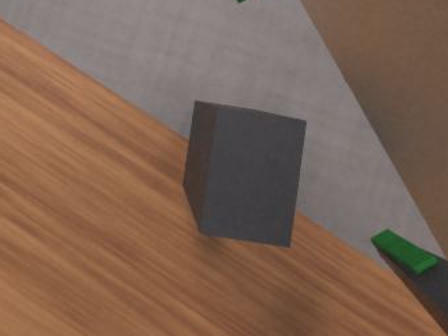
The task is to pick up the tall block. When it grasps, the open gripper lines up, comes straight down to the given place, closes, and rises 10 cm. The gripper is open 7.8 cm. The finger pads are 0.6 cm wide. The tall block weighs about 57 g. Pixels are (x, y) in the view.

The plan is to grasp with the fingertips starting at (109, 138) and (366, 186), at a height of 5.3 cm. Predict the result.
It's held firmly, and lifts cleanly.
